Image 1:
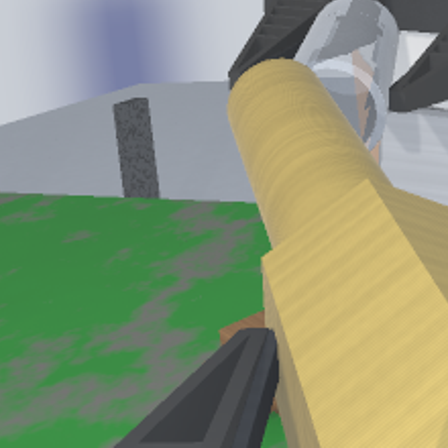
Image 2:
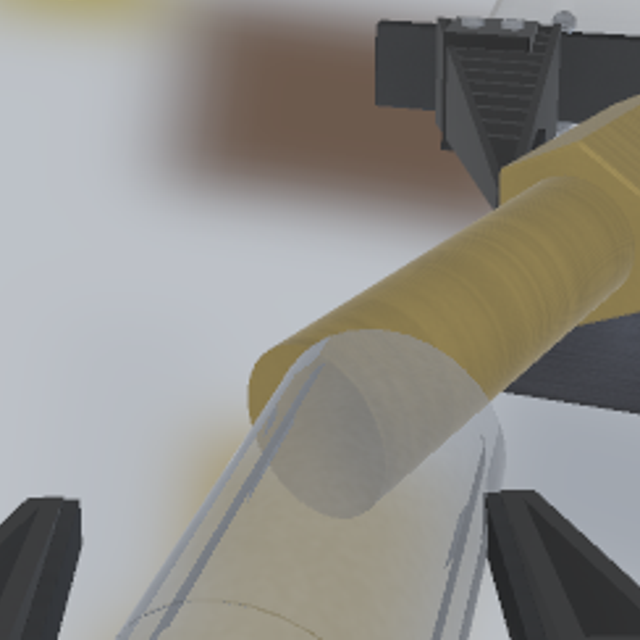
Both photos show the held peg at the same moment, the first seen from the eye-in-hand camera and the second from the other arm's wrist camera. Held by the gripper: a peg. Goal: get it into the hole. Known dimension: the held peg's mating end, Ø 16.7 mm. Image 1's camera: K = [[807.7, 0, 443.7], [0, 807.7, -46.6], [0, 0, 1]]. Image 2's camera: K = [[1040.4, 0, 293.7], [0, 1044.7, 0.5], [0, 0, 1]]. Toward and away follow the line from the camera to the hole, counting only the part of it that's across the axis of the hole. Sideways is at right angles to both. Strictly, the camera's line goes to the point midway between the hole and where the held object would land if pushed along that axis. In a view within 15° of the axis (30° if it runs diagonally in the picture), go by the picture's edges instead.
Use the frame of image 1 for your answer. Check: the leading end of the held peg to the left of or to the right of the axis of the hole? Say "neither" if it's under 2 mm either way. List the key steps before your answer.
Tip at [276, 104], hole at [329, 113]
Gap along the axis ≈ 4.6 mm
Pushed straight in, it lands at [281, 95]
Its miss has a component of 50.7 px to the left
Scale that way ≈ 5.64 px/mm
Offset = 50.7 / 5.64 = 9.0 mm
=> left
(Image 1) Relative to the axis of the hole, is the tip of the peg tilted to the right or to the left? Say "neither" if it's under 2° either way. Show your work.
Tip at [276, 104]
50 mm back along its center line: [356, 262]
If it were straight, that would be at [188, 272]
The difference has a component of 151.1 px to the right
At about 8.8 px/mm, that's 151.1 / 8.8 = 17.2 mm
Its tail end leans asin(17.2 / 50) = 20° that way, so its tip points to the left
=> left
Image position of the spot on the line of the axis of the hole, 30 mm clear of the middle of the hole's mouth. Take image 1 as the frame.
[300, 195]
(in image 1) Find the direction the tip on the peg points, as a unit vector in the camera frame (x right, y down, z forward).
[-0.37, -0.20, 0.91]
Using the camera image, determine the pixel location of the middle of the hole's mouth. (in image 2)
[386, 440]
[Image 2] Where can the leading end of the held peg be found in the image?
[312, 431]
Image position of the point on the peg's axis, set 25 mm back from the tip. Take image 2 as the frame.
[454, 325]
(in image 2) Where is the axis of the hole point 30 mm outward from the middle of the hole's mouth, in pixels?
[450, 290]
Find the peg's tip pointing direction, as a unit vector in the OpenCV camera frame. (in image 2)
[-0.65, 0.16, -0.74]
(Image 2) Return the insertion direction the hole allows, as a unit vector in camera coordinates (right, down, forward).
[-0.32, 0.17, -0.93]
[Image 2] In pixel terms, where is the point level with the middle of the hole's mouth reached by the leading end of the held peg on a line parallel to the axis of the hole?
[297, 459]
